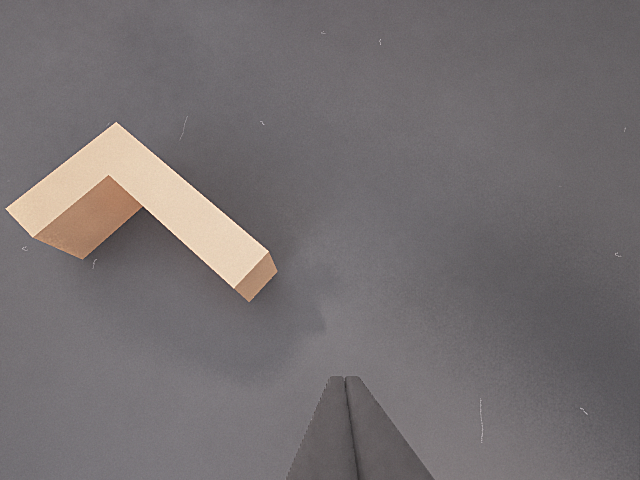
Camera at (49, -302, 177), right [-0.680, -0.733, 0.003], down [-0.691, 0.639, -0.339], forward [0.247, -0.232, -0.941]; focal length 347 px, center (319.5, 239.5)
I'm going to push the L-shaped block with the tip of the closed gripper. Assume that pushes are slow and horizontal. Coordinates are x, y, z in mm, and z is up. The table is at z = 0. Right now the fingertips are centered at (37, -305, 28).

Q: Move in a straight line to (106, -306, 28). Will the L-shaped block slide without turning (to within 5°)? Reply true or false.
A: true

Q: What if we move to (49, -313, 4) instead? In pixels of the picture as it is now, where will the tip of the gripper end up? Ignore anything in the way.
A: (335, 346)

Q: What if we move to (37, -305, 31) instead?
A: (344, 381)

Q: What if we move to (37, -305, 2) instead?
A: (340, 378)

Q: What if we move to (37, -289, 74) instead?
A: (311, 435)
